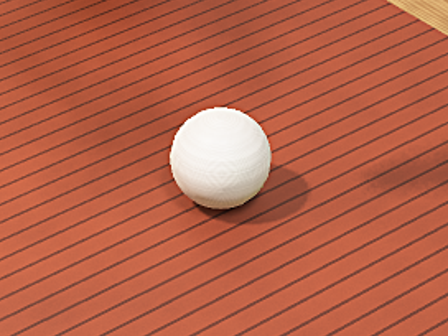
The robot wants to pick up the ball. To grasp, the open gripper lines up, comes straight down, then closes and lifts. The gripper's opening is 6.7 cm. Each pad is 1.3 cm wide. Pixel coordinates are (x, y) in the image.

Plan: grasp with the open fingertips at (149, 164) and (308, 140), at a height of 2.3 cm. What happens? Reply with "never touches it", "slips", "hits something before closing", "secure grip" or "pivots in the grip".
secure grip
